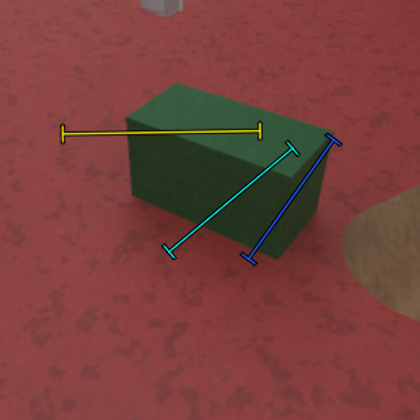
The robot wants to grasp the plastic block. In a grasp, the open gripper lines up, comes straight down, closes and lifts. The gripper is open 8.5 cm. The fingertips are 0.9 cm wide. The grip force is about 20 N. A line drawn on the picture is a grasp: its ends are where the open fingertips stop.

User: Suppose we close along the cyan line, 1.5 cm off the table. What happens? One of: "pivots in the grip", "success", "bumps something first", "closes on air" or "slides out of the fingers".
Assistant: success
